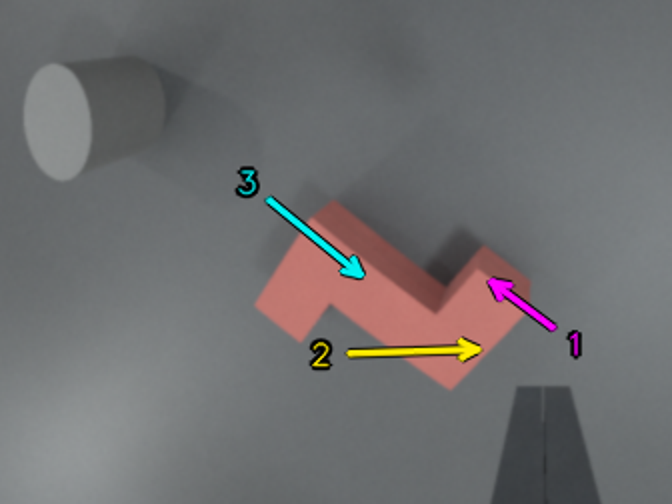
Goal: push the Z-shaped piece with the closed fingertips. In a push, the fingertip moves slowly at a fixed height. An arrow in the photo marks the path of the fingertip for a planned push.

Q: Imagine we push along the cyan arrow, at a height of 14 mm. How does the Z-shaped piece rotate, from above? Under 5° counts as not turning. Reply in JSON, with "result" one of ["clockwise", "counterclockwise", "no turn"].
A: {"result": "no turn"}
